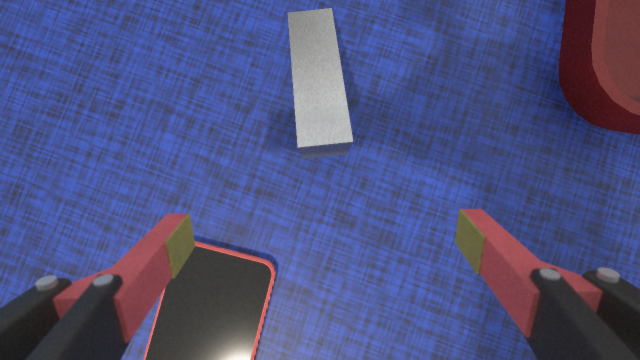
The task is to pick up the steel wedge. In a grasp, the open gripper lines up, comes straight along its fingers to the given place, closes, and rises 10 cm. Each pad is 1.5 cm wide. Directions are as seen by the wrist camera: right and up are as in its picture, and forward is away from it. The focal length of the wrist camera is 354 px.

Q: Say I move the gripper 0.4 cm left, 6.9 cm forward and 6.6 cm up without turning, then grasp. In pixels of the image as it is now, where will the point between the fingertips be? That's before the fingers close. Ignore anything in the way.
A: [316, 100]

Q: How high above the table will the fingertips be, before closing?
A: 4.4 cm

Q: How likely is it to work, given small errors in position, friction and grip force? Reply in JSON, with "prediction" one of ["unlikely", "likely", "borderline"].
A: {"prediction": "unlikely"}
